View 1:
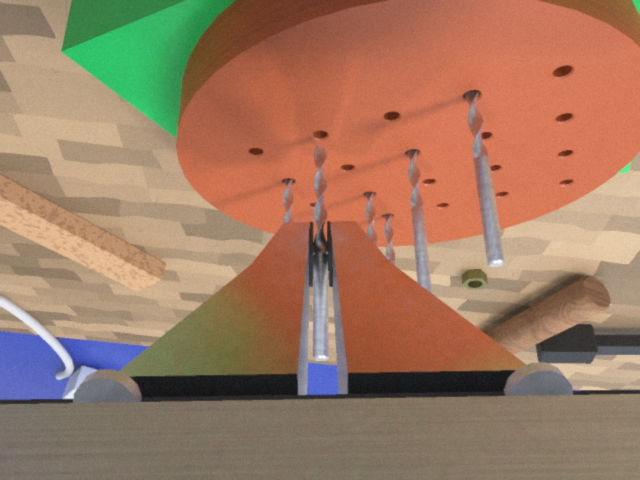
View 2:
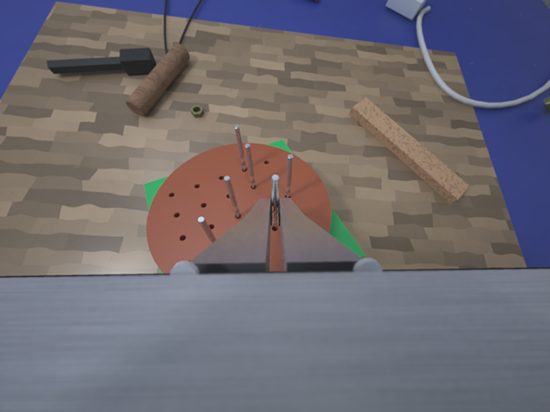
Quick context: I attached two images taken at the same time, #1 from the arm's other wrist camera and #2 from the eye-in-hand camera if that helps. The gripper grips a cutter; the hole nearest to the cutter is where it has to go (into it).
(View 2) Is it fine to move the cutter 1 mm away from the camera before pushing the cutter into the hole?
Not yet. That move goes the wrong way. Swing the cutter's tail end 5° away from the camera, pivoting on its leading end. Shift the cutter 1 mm toward the camera. Then push it straight in.
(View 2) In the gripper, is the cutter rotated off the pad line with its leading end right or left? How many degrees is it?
1° left
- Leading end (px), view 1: (320, 148)
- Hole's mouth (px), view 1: (320, 135)
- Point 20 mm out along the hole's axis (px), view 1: (321, 211)
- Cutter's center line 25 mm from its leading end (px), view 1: (320, 241)
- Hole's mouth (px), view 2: (274, 228)
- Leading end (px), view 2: (274, 224)
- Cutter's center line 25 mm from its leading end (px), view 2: (275, 206)
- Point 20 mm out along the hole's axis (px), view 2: (274, 211)
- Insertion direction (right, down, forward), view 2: [0.01, 0.54, 0.84]
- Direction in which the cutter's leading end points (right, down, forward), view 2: [-0.01, 0.46, 0.89]
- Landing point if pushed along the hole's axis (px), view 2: (274, 227)
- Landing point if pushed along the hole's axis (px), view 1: (320, 137)
